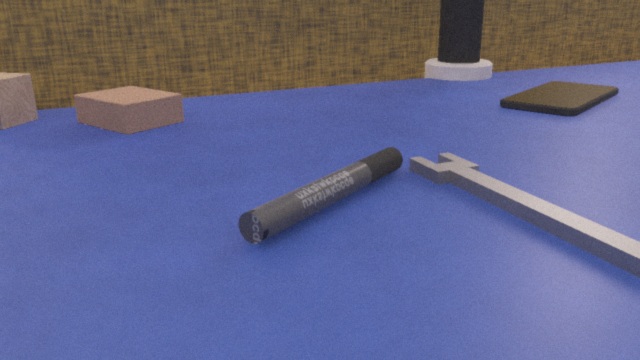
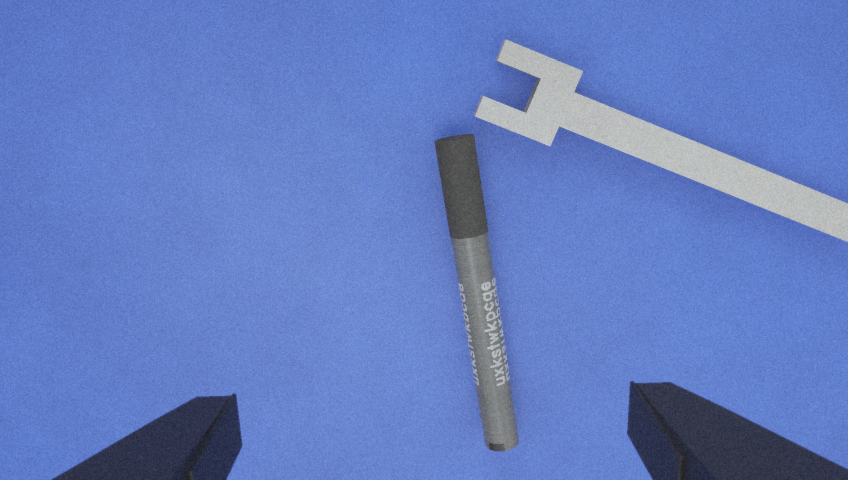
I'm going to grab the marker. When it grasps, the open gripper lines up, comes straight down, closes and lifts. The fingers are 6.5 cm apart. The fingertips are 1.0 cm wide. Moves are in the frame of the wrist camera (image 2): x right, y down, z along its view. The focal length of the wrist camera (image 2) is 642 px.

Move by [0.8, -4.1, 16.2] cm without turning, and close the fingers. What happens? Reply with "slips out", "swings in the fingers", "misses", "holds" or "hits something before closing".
holds

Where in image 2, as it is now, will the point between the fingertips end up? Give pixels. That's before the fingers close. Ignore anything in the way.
[446, 210]

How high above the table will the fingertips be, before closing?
0.4 cm

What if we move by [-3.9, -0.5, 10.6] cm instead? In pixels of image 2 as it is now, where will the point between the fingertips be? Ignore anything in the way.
[311, 313]

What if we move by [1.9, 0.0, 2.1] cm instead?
[527, 385]
